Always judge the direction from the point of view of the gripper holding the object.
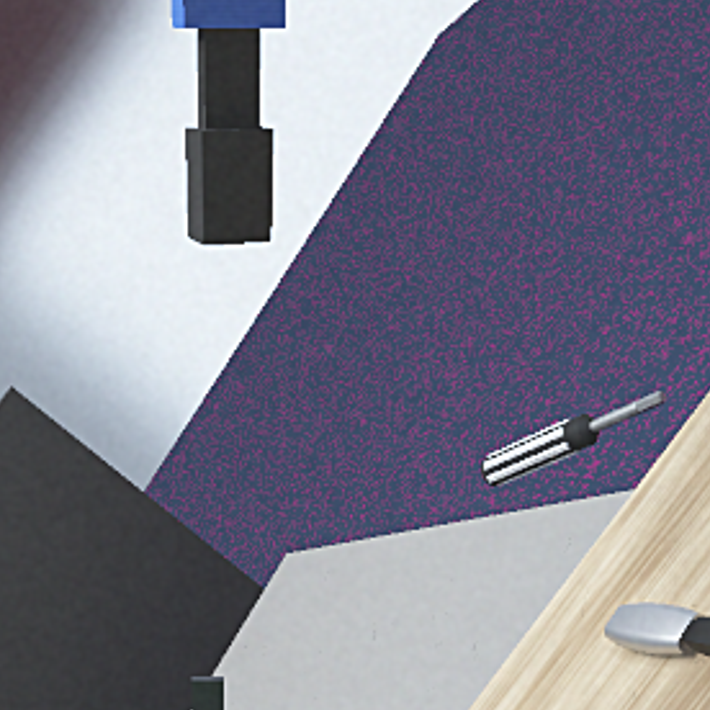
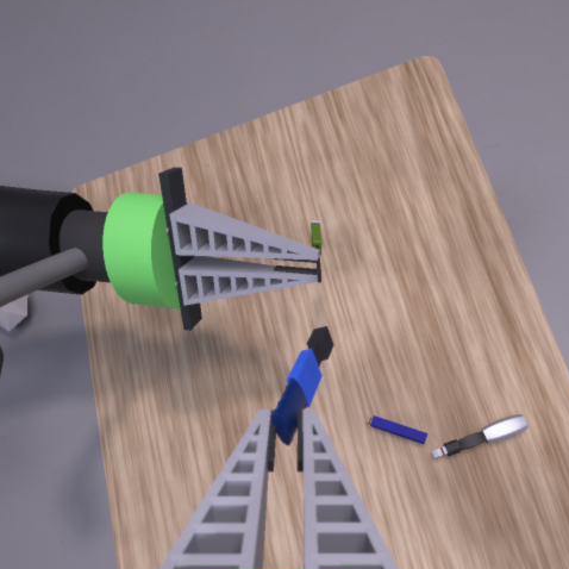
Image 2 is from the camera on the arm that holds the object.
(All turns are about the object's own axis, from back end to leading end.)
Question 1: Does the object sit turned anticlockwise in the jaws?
yes

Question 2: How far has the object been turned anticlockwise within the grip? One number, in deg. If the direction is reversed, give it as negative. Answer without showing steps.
21.0

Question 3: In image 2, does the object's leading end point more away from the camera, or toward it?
away
